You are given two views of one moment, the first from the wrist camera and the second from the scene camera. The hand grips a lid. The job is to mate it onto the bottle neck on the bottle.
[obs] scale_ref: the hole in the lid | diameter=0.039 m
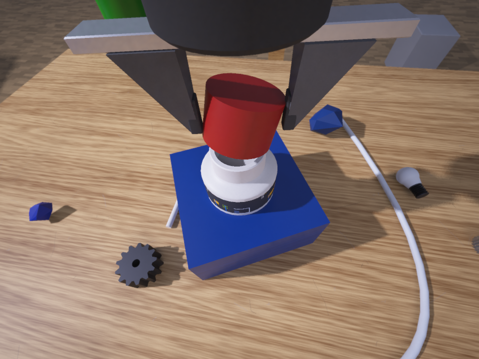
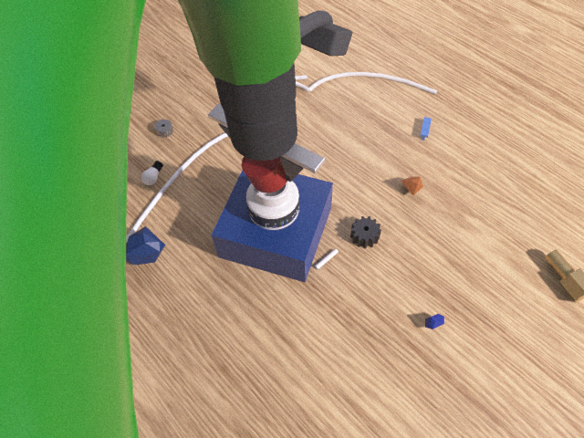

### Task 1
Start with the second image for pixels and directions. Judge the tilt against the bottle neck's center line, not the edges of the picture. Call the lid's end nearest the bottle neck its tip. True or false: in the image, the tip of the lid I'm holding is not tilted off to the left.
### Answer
True
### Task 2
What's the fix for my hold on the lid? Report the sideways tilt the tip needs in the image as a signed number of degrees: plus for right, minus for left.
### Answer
-17°
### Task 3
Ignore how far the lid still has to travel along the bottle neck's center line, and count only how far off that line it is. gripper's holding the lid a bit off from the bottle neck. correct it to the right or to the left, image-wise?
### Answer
to the left
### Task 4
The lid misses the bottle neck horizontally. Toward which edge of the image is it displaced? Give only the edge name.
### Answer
right
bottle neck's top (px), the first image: (237,147)
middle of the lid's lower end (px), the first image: (236,136)
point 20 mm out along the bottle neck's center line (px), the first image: (236,124)
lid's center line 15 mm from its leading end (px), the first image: (241,114)
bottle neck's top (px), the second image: (271,184)
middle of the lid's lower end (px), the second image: (271,175)
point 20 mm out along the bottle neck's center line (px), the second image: (269,172)
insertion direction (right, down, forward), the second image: [0.02, 0.53, 0.85]
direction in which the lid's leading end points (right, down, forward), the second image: [0.31, 0.49, 0.82]
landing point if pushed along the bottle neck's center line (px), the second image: (272,182)
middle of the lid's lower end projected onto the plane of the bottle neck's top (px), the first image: (237,149)
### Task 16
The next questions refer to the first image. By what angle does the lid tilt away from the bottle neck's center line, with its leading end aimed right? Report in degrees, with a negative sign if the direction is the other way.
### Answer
-13
